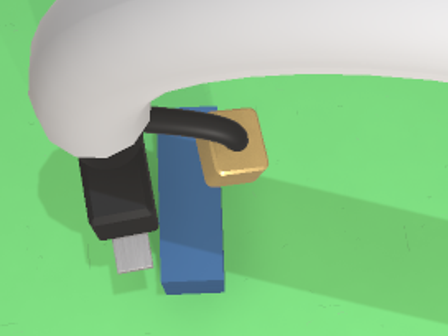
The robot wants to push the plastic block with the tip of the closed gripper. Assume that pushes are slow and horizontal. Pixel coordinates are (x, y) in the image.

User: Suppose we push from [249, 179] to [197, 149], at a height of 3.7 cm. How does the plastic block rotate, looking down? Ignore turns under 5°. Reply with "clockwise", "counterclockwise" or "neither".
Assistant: counterclockwise
